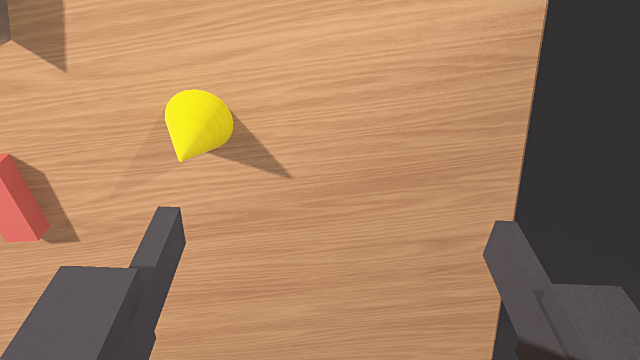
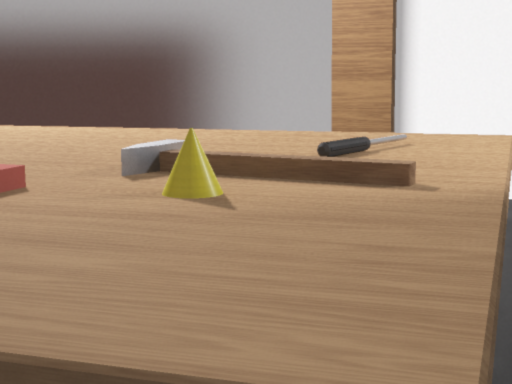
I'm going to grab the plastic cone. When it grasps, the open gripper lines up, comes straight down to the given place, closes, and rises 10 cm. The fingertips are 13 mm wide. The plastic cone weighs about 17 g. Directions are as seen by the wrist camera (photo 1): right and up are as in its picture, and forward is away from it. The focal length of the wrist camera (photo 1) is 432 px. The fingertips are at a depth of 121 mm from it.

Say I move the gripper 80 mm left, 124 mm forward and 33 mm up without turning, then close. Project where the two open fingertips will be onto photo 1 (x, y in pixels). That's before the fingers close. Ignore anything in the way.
(110, 142) and (264, 150)

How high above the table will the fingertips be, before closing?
18 mm

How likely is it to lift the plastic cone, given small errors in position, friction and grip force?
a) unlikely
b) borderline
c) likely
c
